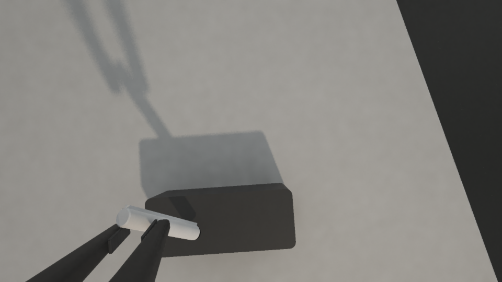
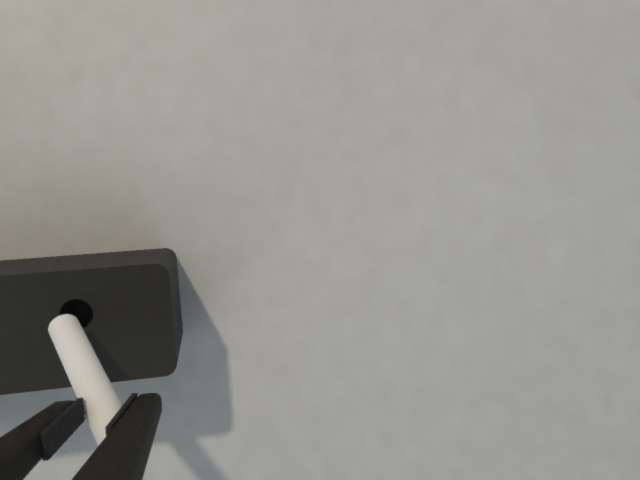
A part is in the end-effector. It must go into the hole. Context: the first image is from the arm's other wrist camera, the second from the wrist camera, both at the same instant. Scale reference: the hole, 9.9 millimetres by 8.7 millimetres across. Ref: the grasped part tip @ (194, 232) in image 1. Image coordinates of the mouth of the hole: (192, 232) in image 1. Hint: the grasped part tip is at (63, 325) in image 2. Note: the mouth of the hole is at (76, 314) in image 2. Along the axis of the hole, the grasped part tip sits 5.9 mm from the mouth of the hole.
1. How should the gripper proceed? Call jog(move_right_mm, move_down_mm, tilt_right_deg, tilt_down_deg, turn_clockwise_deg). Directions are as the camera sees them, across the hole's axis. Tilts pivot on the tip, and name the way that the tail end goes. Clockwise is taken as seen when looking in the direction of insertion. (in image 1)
jog(-1.9, 1.4, 25, 20, -9)

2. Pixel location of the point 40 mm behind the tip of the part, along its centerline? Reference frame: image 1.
(137, 220)

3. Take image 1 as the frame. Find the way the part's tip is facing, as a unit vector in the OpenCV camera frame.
[0.43, 0.38, 0.82]

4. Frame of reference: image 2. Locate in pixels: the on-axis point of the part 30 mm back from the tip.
(97, 397)

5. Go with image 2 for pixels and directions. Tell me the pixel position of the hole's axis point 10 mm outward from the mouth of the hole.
(67, 324)

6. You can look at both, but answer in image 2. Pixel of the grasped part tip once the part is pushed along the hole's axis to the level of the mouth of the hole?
(68, 319)

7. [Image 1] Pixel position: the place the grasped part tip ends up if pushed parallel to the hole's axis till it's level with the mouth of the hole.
(196, 229)
